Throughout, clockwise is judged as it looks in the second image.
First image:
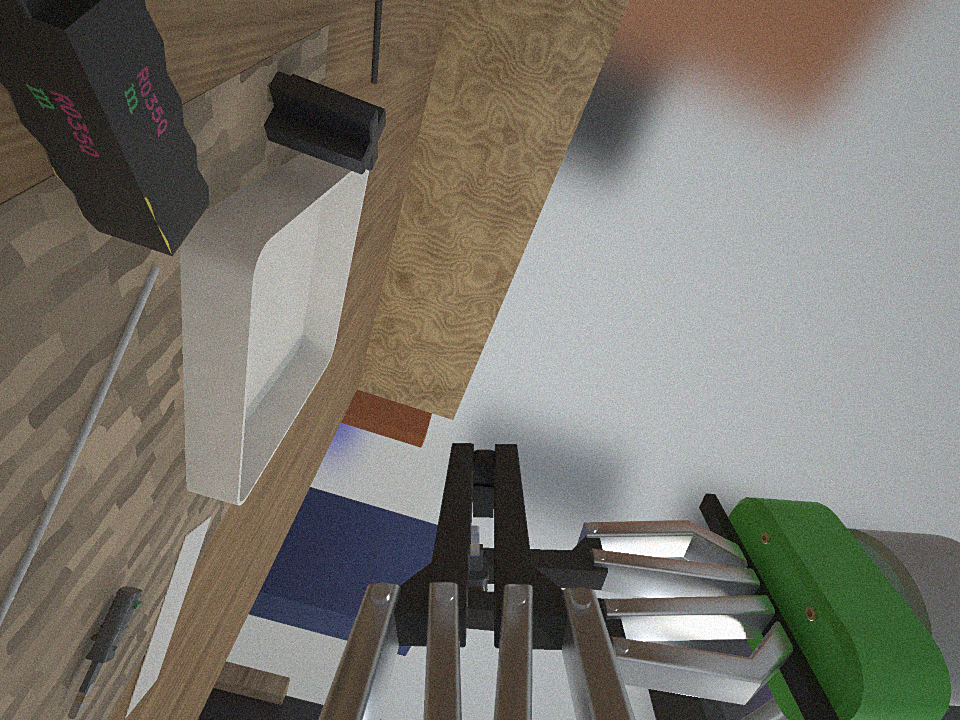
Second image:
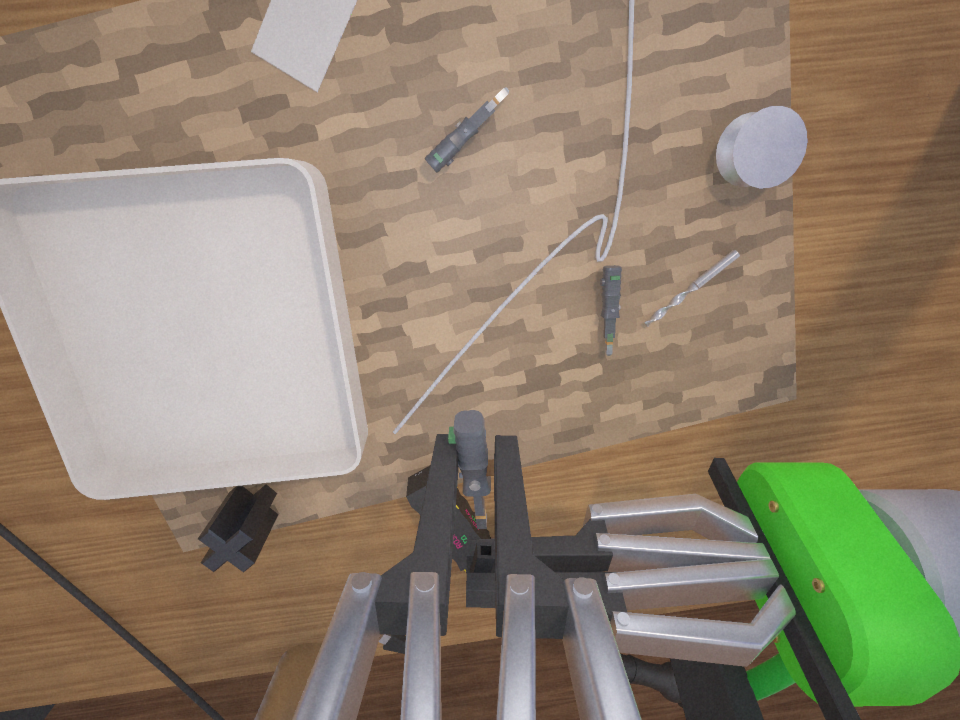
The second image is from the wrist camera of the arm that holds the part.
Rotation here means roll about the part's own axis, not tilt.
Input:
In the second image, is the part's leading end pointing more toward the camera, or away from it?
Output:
Away
